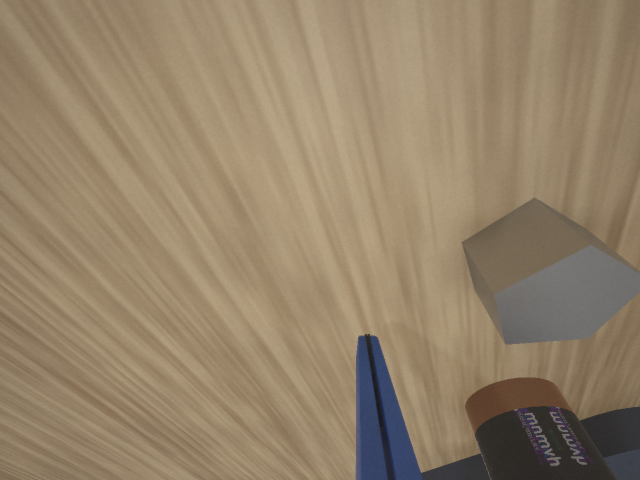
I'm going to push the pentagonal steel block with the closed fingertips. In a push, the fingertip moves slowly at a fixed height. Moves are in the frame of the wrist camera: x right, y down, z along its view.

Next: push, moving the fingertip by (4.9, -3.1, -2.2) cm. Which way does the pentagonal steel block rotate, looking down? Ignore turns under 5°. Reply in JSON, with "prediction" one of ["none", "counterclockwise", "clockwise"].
{"prediction": "clockwise"}

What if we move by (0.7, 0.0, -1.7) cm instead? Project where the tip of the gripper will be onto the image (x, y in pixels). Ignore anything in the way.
(395, 361)

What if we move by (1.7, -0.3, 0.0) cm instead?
(410, 333)

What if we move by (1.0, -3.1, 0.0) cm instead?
(392, 260)
